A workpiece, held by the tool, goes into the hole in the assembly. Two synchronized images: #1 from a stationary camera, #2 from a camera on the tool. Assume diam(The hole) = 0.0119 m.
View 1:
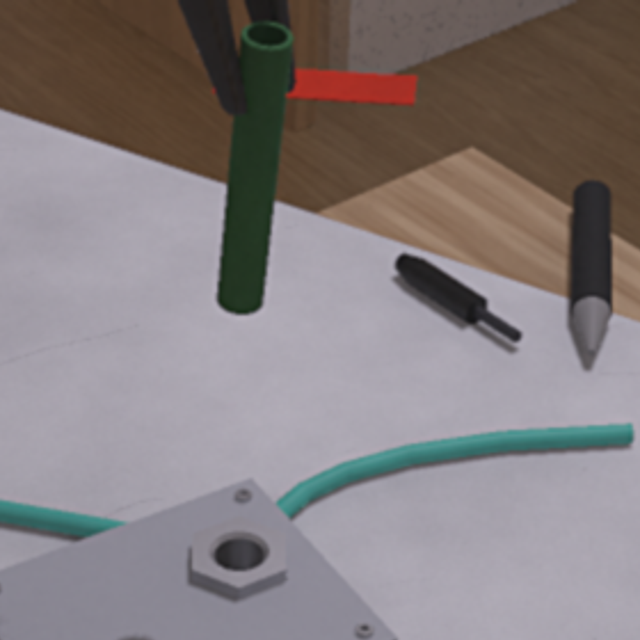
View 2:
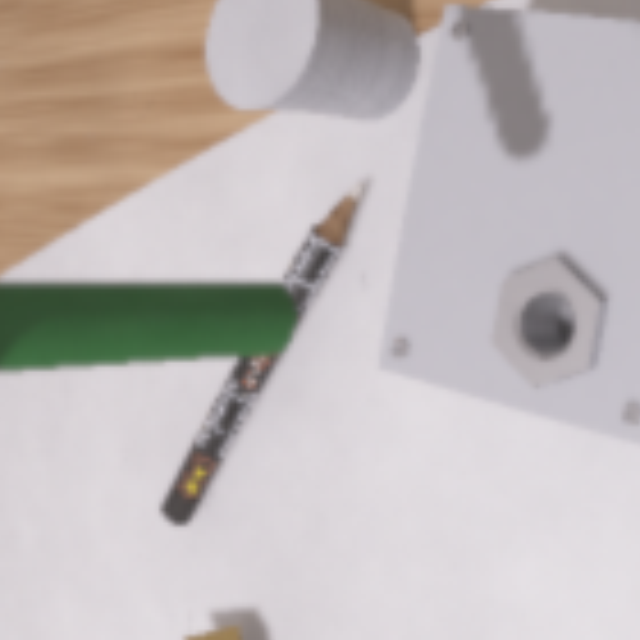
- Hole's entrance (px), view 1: [239, 551]
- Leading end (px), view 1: [239, 300]
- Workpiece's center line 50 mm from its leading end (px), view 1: [260, 96]
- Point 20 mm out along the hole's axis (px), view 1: [238, 485]
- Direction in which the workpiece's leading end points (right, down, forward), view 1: [-0.09, 0.71, 0.70]
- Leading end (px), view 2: [272, 318]
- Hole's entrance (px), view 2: [543, 323]
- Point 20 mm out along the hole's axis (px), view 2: [485, 323]
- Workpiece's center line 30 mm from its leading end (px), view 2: [87, 324]
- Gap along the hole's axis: 72 mm
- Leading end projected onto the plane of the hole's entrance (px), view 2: [537, 318]
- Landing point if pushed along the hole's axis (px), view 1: [240, 555]
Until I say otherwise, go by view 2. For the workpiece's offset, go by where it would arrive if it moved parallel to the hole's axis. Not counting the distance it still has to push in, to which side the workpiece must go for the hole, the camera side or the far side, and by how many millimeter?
To the camera side, 1 mm.
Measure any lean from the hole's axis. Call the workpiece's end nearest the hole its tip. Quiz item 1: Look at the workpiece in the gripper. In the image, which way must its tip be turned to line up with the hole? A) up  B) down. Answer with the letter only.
B
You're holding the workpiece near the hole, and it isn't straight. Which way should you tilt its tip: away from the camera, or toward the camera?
away
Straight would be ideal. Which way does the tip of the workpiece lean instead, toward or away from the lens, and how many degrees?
Toward the lens, 5.5°
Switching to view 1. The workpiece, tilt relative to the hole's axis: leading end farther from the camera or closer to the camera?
Farther
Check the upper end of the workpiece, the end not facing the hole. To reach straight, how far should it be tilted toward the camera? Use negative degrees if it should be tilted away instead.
-3.1°
